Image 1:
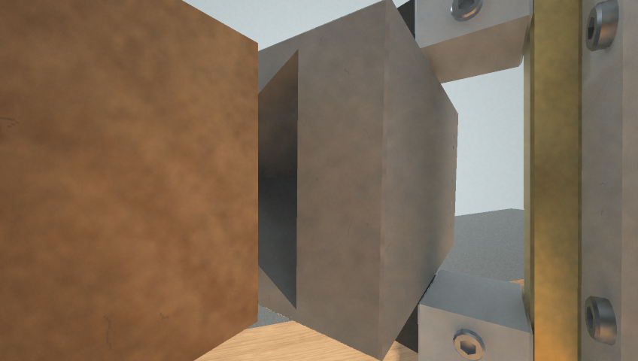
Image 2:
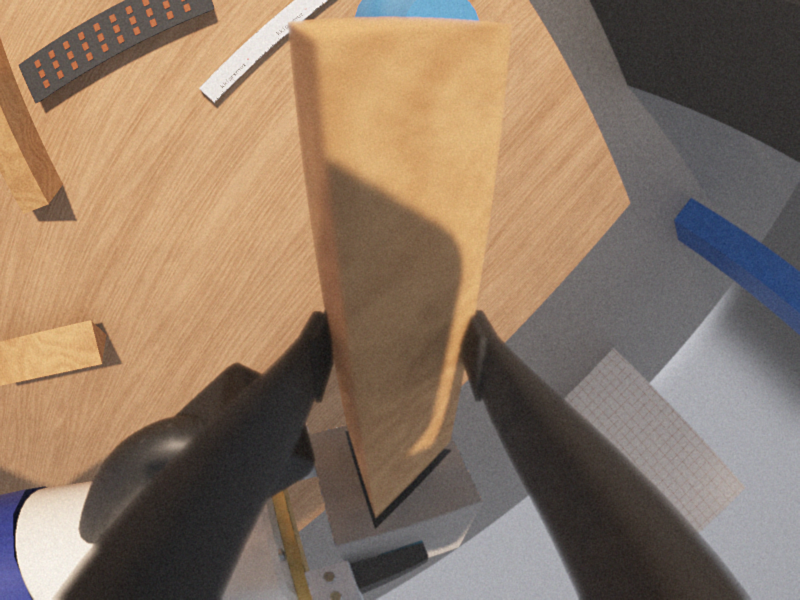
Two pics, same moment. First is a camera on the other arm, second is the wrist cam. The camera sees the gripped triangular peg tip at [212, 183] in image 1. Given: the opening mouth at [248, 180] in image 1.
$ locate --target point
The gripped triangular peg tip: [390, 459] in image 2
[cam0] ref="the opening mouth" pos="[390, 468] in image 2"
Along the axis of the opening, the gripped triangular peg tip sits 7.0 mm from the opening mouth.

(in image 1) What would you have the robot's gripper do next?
It's lined up and straight, so slide it straight in.
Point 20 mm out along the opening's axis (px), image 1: [113, 182]
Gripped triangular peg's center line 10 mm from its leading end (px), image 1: [141, 184]
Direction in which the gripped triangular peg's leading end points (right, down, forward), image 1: [0.57, -0.03, 0.82]
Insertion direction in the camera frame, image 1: [0.57, -0.03, 0.82]
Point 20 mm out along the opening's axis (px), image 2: [389, 443]
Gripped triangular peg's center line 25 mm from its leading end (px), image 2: [389, 423]
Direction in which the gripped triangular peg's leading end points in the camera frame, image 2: [0.00, 0.74, 0.68]
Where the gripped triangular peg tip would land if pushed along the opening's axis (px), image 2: [390, 467]
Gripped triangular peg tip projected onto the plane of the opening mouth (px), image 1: [247, 182]
